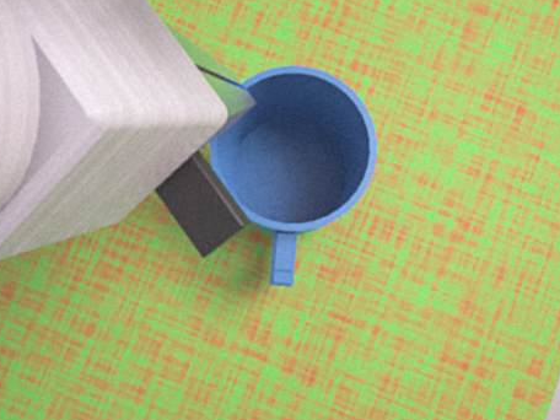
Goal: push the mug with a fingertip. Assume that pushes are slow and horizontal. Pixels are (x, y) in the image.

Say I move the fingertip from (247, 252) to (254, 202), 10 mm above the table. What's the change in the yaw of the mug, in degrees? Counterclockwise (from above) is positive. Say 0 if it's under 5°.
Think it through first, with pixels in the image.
In the image, it goes mostly up.
The center of mass is at (289, 174). Projected to the push's height, it's at (288, 180).
The push's line passes left of the center of mass.
Pushing up, left of the center of mass, turns it clockwise.
Answer: -17
